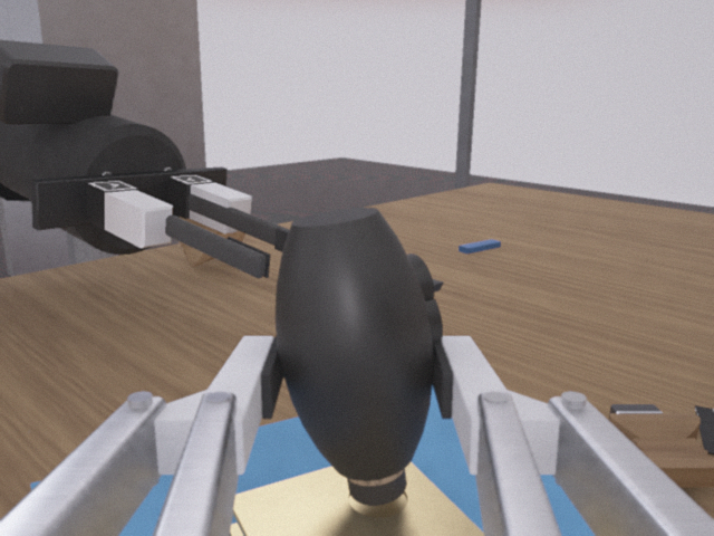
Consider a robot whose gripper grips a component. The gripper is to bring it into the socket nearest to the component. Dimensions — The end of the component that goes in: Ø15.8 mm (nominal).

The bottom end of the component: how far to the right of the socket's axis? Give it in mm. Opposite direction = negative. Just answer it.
0.0
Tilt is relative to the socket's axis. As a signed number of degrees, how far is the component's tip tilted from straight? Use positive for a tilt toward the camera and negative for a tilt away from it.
+3°
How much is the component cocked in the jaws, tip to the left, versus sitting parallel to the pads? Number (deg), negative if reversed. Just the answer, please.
-8
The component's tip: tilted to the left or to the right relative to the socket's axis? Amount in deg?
right, 9 degrees
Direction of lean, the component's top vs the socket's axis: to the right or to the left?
left
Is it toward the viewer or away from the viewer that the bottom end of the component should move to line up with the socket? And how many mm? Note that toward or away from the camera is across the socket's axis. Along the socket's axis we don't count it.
0.0 mm
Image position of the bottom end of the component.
(378, 488)
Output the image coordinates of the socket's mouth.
(378, 497)
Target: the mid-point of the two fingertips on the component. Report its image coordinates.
(356, 356)
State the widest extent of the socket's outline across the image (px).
59 px
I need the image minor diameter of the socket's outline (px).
38 px
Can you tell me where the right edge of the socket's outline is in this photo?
(407, 498)
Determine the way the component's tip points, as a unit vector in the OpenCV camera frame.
[0.15, 0.96, 0.24]
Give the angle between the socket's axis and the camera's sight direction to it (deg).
53 degrees
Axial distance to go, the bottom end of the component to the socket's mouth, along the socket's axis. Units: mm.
2.9 mm
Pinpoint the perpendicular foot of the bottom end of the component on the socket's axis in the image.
(378, 488)
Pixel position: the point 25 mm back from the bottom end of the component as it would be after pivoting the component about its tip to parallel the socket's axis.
(380, 404)
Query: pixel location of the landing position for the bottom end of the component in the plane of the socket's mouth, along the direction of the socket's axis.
(378, 497)
